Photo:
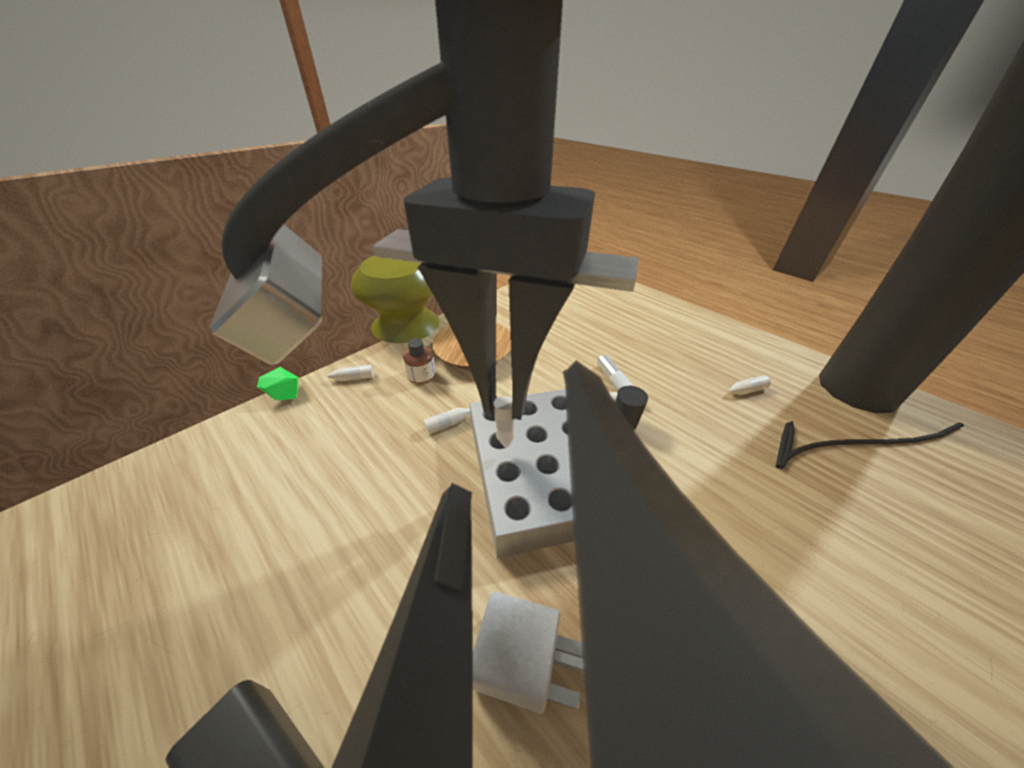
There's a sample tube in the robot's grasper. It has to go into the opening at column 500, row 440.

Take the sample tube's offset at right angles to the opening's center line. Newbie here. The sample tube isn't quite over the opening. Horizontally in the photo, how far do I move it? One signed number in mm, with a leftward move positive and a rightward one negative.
+4.7 mm
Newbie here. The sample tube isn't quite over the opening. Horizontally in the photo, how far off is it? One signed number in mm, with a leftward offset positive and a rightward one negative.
-4.7 mm
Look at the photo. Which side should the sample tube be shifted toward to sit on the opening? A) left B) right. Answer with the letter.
A
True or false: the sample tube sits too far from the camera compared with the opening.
False
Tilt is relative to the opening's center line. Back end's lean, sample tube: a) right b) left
b
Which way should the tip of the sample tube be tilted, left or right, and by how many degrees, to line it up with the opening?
Left, 2 degrees
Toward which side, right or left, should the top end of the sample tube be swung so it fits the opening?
right
